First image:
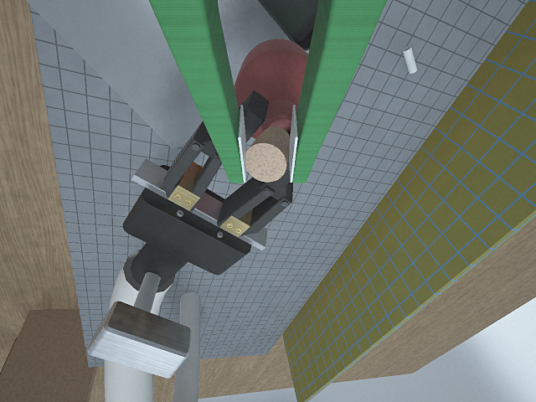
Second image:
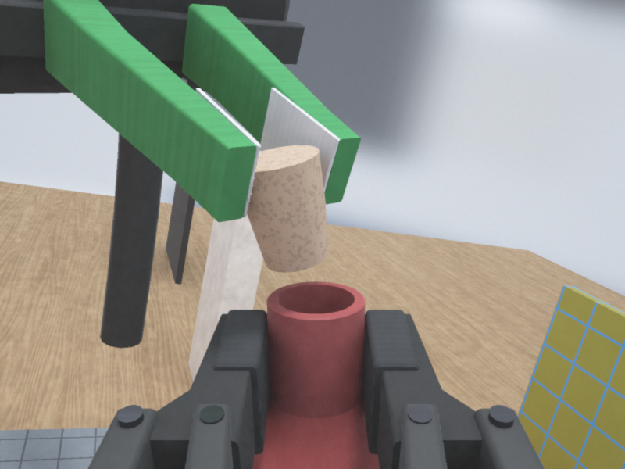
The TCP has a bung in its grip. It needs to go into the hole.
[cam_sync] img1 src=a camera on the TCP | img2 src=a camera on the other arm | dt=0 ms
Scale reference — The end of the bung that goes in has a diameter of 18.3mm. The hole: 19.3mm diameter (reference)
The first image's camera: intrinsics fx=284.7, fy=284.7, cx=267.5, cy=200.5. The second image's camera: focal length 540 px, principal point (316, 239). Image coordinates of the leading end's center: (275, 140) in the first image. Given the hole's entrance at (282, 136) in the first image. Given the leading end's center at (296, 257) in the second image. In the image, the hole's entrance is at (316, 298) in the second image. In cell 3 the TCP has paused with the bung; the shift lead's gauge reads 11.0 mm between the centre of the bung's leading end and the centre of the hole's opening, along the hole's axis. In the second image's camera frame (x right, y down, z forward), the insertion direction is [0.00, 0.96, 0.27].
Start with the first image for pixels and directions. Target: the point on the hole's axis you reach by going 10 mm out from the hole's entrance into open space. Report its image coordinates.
(283, 143)
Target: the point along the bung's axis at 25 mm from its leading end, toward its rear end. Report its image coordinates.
(265, 163)
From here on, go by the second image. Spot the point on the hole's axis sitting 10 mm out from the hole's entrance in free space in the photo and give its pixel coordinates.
(316, 260)
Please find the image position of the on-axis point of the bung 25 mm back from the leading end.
(276, 157)
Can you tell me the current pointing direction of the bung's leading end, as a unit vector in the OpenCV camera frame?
[0.17, 0.90, 0.39]
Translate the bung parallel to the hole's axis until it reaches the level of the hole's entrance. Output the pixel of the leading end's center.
(297, 299)
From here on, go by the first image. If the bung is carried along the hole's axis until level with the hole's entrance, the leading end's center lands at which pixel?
(275, 132)
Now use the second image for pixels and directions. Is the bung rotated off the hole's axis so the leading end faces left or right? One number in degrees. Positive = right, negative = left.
10
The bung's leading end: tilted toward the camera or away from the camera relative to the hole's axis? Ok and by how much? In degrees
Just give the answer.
away, 7 degrees
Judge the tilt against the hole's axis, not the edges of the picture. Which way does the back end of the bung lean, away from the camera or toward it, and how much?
Toward the camera, 7 degrees.
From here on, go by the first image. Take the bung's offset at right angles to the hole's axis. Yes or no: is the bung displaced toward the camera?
Yes
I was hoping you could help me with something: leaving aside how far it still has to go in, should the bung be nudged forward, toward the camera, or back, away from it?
back
